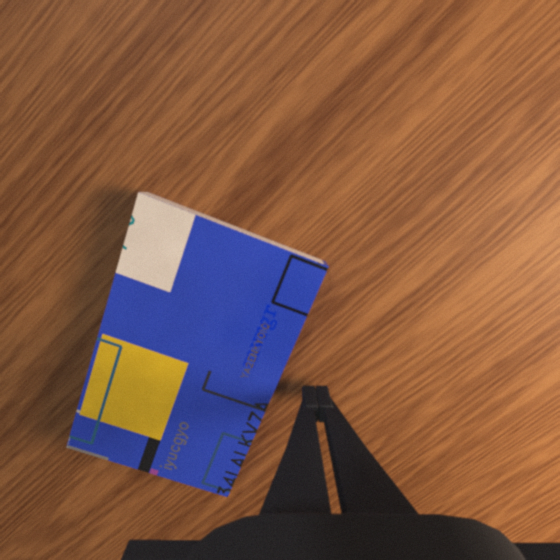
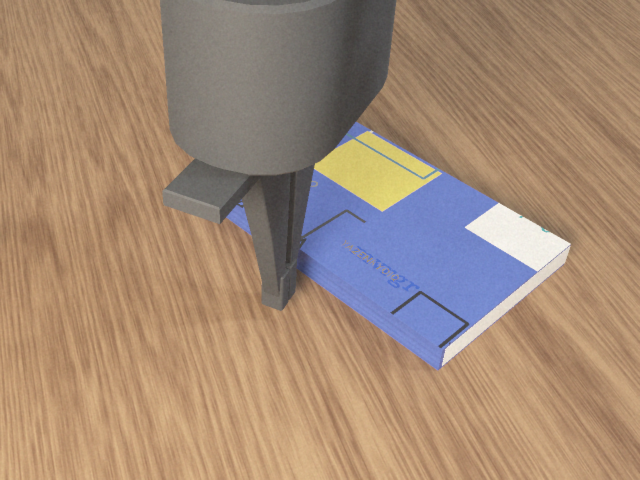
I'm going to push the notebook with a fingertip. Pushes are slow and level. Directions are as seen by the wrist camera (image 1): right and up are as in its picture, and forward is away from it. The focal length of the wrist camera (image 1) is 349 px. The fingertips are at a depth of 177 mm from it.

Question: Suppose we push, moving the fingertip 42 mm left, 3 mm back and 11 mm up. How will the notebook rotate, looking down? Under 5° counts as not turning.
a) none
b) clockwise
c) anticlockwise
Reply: a

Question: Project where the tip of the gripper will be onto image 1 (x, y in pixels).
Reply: (230, 373)

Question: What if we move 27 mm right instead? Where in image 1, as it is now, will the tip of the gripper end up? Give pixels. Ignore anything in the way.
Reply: (369, 392)

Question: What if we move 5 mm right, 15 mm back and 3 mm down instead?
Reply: (328, 408)

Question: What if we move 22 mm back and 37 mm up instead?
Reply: (319, 325)

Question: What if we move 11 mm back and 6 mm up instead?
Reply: (317, 386)
